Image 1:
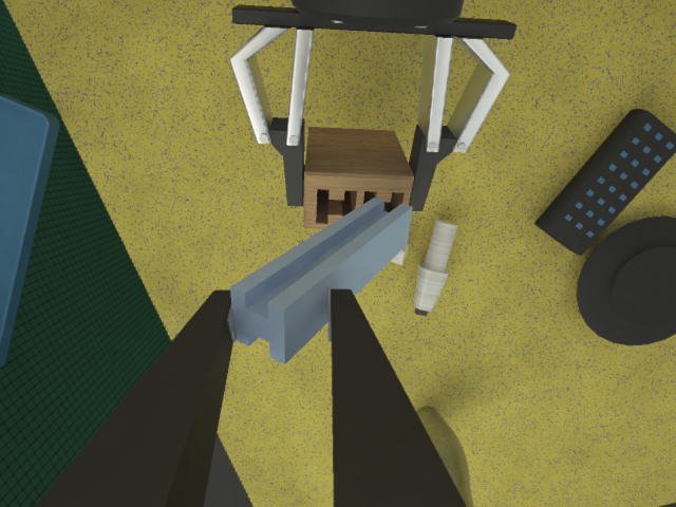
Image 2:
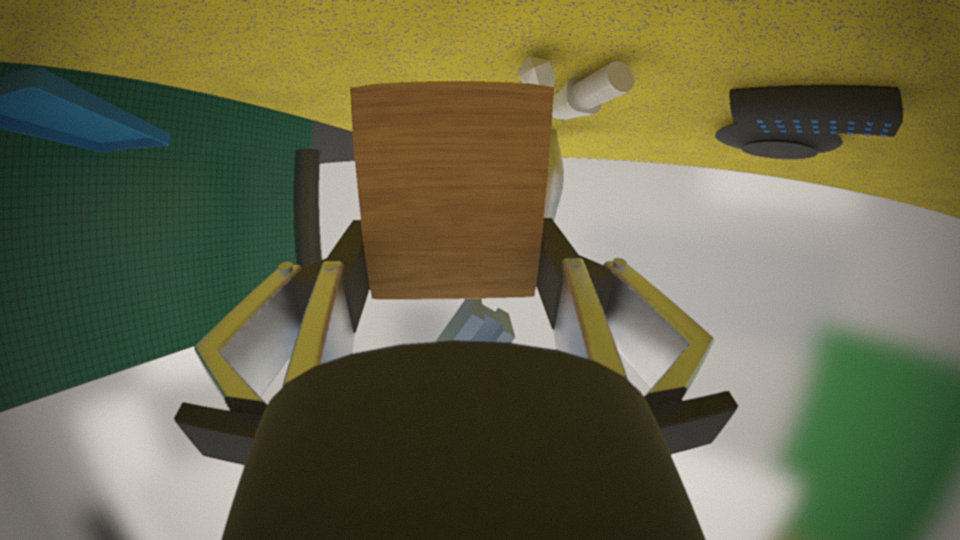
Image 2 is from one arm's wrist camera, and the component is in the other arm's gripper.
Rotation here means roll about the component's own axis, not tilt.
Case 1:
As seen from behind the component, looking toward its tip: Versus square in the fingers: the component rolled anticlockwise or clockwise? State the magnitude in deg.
Clockwise, 3.0°
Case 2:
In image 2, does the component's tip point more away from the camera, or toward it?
Toward
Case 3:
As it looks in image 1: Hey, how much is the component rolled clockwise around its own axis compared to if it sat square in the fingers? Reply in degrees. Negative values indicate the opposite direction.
3.0
